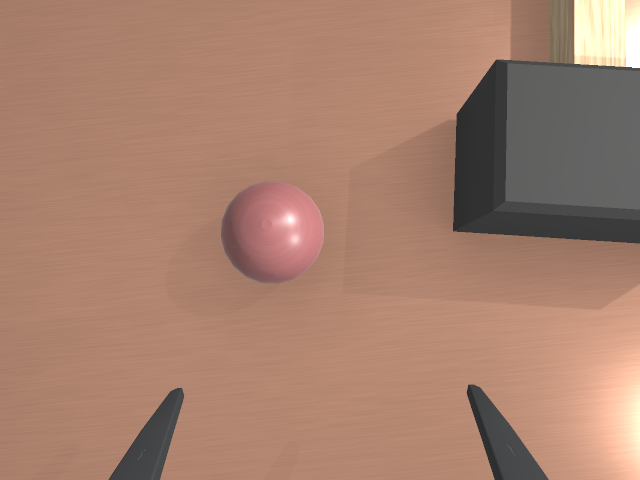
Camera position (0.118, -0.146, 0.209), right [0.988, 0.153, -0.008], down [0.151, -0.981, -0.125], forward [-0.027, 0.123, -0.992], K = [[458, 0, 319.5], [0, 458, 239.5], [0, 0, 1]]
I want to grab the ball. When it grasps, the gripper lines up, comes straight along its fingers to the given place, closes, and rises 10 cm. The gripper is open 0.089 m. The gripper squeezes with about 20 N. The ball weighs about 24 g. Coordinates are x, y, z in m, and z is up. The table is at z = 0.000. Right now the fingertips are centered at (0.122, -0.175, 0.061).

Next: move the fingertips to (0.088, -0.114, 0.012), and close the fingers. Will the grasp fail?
No

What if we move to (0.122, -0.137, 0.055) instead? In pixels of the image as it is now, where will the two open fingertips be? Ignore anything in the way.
(210, 273) and (474, 270)

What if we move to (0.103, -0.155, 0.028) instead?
(169, 314) and (396, 311)
